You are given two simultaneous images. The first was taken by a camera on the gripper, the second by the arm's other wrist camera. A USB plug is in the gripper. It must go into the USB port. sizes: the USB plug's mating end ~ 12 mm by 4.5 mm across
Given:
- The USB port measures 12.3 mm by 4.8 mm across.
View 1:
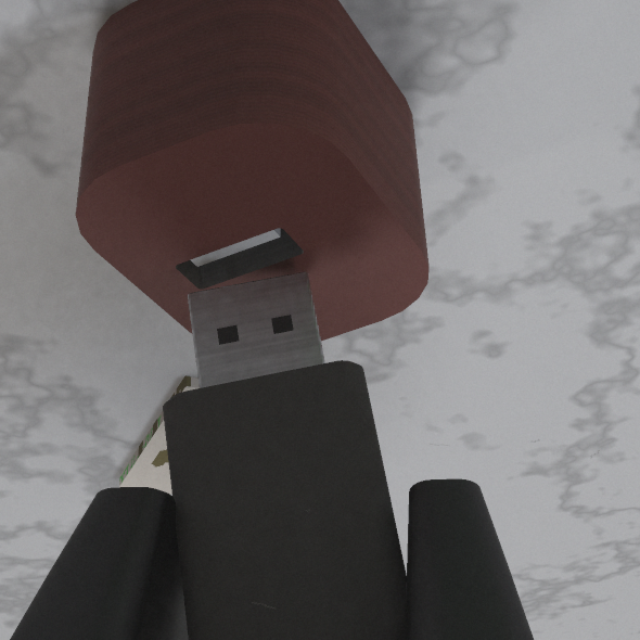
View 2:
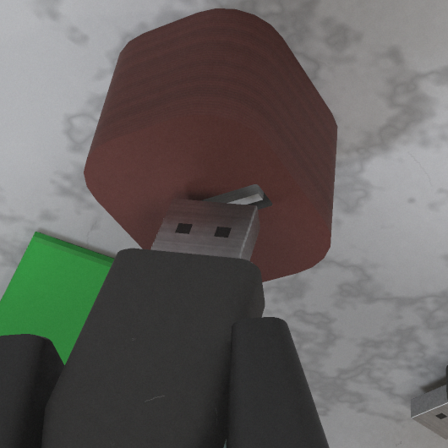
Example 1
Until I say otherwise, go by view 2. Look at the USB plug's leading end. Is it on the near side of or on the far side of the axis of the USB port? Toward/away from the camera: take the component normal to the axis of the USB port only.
Near side
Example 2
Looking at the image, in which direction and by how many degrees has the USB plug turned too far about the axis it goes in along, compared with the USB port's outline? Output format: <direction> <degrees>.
clockwise 23
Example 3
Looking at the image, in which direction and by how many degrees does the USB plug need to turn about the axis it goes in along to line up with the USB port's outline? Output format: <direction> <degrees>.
counterclockwise 23
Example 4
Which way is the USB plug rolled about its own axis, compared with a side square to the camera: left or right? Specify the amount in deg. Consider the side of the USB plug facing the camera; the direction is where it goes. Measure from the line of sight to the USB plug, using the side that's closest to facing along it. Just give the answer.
22° left
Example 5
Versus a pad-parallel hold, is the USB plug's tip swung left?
No
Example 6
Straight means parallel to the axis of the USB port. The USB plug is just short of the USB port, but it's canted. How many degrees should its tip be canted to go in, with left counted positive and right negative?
+8°
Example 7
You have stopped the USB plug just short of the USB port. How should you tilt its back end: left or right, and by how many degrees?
Right, 8°
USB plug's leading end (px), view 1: (250, 292)
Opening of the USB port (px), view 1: (239, 259)
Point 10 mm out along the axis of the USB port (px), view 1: (239, 341)
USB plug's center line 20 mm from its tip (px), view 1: (279, 472)
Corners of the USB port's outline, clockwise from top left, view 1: (173, 266), (281, 227), (305, 252), (199, 290)
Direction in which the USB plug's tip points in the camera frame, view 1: [-0.25, -0.82, 0.51]
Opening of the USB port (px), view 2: (227, 205)
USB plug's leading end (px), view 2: (216, 212)
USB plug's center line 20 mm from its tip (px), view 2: (173, 326)
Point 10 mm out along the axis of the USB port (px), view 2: (217, 262)
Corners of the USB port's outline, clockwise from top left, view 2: (180, 206), (257, 183), (273, 205), (198, 227)
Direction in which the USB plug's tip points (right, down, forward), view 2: [0.18, -0.64, 0.75]
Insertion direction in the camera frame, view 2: [0.05, -0.71, 0.71]
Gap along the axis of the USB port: 2.9 mm
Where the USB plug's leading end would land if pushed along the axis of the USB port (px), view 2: (219, 197)
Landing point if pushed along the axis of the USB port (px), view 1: (250, 269)
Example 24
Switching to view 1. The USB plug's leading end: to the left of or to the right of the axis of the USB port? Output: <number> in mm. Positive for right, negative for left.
1.1
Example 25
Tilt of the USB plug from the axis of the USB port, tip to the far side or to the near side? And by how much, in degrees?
4° to the near side
